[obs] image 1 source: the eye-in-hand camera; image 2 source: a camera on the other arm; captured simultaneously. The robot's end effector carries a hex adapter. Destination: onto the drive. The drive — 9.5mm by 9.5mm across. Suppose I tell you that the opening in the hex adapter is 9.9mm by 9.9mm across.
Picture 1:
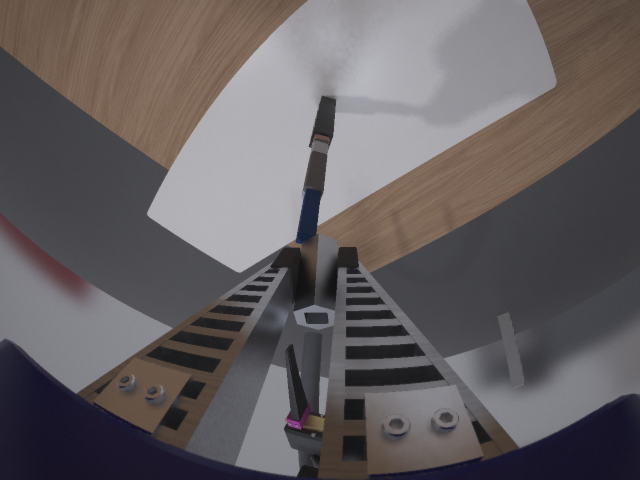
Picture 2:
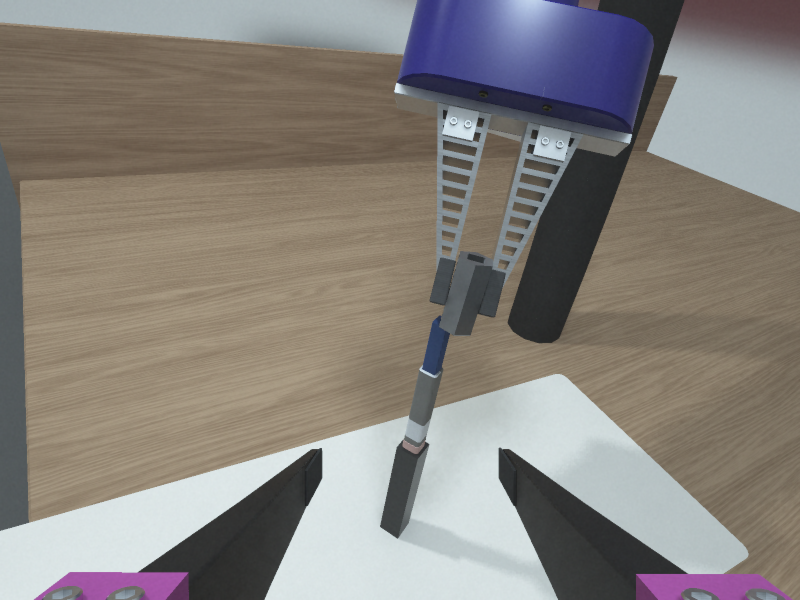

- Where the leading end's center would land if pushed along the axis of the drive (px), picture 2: (454, 329)

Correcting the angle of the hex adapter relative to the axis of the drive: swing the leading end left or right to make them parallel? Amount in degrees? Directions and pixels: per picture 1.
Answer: 1° right
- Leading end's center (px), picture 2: (455, 327)
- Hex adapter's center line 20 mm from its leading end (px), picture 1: (318, 276)
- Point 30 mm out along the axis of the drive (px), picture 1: (298, 288)

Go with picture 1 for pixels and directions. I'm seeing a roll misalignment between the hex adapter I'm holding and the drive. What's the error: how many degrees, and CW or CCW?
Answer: 21° CCW

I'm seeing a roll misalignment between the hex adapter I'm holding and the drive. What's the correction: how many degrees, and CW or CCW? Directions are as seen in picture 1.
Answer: 21° CW
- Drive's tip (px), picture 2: (442, 321)
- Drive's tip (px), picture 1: (305, 239)
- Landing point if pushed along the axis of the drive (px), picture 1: (320, 245)

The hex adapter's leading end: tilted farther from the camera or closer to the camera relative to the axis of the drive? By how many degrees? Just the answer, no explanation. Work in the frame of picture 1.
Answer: 8° farther
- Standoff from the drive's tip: 2 mm

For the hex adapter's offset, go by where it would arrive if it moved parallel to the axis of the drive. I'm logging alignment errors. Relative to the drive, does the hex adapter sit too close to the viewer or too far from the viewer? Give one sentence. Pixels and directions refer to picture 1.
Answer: It sits too far from the viewer.

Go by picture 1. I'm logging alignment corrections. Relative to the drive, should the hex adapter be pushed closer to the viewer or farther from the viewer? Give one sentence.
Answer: It should be pushed closer to the viewer.
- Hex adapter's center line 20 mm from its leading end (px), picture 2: (464, 297)
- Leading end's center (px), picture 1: (320, 248)

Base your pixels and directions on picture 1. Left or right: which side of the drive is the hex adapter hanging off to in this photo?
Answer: right

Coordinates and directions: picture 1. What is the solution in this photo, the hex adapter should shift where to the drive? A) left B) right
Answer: A
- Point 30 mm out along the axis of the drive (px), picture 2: (453, 278)
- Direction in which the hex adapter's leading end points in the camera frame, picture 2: [-0.21, 0.87, 0.44]
